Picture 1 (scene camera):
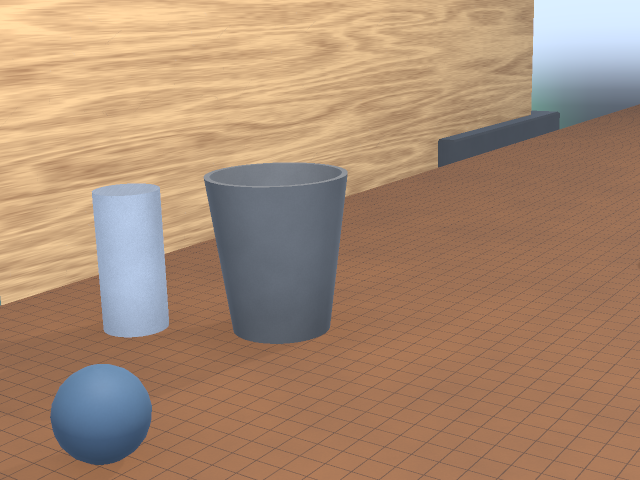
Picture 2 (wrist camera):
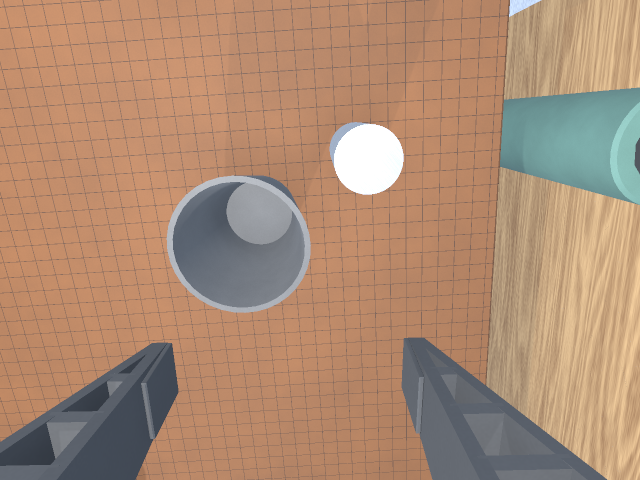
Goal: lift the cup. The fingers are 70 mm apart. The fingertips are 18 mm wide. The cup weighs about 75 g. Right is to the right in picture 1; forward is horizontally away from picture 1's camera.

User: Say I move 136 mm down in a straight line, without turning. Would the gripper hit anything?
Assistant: No
